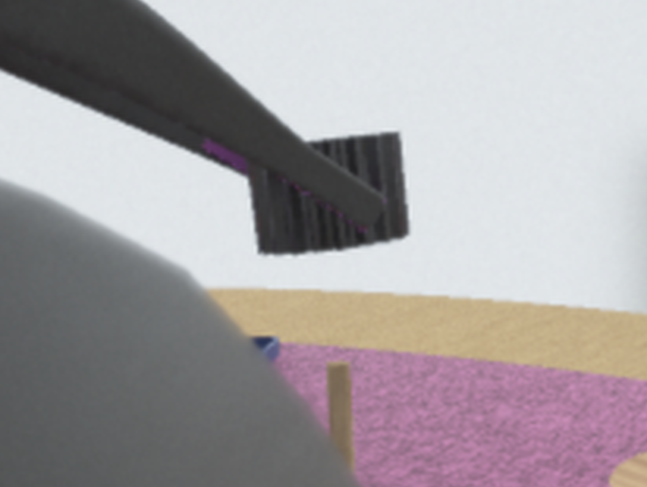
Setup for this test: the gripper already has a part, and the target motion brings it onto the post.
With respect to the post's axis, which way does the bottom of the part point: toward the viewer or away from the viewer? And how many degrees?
away, 2°

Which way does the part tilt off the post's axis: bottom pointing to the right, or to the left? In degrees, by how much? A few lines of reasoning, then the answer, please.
Bottom at [334, 242]
20 mm back along its center line: [323, 154]
If it were straight, that would be at [330, 153]
The difference has a component of 6.8 px to the left
At about 4.64 px/mm, that's 6.8 / 4.64 = 1.5 mm
Its upper end leans asin(1.5 / 20) = 4° that way, so its bottom points to the right
Answer: right, 4°
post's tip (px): [338, 362]
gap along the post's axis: 27.7 mm
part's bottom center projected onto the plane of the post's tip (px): [339, 363]
